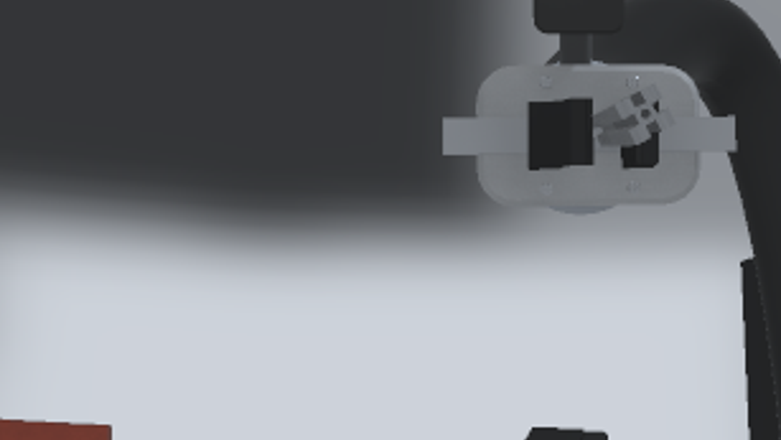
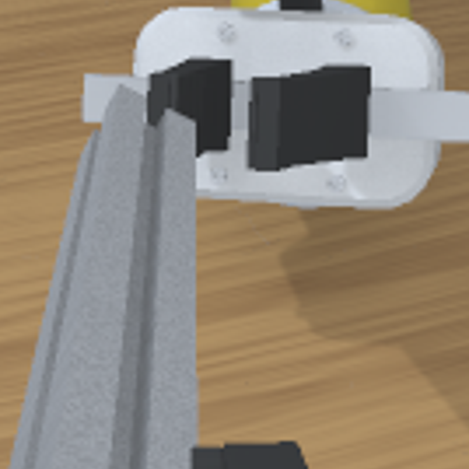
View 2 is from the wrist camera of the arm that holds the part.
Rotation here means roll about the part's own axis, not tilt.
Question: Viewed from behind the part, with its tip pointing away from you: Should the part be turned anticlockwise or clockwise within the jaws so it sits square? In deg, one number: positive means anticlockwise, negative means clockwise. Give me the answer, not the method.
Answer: 28
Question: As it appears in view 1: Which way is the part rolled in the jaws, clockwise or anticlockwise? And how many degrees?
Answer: 28° anticlockwise
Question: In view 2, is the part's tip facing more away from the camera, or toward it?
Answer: Away
